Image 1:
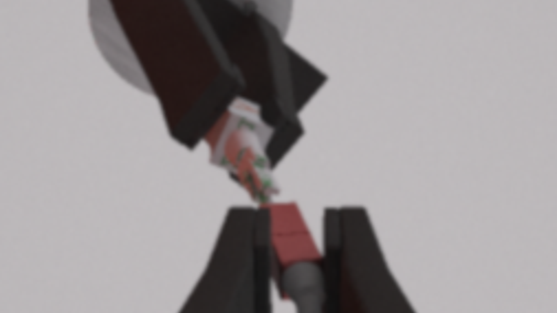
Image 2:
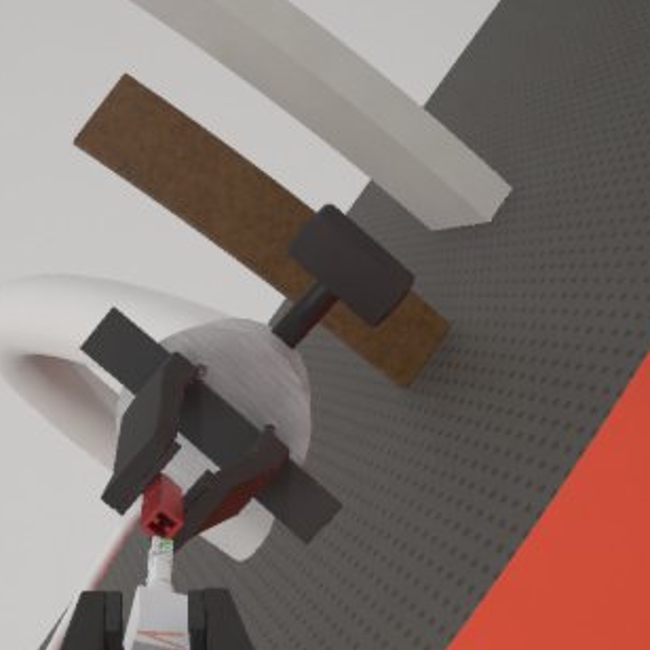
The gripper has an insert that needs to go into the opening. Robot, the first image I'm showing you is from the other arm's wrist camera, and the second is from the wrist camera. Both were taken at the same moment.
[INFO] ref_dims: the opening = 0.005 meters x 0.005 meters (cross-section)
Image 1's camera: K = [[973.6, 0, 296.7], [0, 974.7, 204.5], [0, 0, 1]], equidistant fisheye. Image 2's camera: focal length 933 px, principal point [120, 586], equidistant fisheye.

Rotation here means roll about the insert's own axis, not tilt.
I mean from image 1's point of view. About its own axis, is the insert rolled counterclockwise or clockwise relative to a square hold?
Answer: counterclockwise
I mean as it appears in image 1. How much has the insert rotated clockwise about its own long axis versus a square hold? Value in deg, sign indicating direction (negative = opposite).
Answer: -14
